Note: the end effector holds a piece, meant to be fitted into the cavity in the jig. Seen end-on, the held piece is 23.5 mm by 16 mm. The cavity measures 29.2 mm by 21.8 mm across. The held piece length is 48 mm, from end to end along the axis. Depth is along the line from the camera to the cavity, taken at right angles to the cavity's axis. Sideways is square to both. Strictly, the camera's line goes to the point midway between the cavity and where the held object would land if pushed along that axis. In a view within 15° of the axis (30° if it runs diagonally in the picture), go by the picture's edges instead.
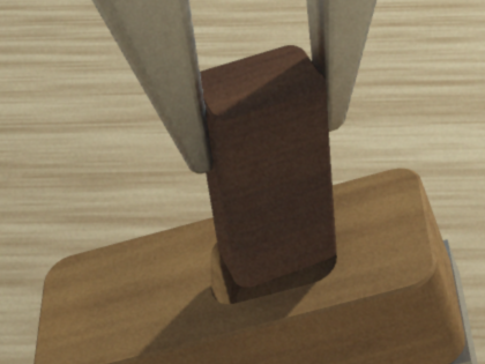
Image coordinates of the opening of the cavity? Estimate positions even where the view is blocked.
(272, 255)
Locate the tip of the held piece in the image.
(277, 249)
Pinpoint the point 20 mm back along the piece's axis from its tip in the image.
(269, 183)
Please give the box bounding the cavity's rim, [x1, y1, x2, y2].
[210, 204, 339, 309]
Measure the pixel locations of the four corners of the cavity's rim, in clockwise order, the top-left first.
(210, 236), (331, 204), (339, 276), (211, 309)
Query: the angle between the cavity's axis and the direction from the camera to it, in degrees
45
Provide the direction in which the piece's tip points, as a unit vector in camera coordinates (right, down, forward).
[0.01, 0.73, 0.69]
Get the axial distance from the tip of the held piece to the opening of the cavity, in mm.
4.5
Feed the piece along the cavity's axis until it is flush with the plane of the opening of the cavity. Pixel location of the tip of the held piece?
(283, 262)
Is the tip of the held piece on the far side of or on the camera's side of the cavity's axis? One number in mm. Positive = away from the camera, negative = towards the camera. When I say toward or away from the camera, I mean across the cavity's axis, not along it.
-3.4
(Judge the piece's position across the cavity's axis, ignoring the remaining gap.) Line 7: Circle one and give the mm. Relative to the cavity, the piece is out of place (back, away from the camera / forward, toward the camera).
Forward, toward the camera, 3.4 mm
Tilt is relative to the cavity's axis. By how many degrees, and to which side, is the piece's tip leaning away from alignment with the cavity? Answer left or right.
14 degrees, left
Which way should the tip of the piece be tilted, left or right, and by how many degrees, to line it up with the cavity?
Right, 14 degrees
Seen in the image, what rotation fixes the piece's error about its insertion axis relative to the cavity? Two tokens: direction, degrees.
clockwise 20
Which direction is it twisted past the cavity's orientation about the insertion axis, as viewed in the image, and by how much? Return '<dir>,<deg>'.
counterclockwise,20
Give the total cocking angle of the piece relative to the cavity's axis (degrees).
14
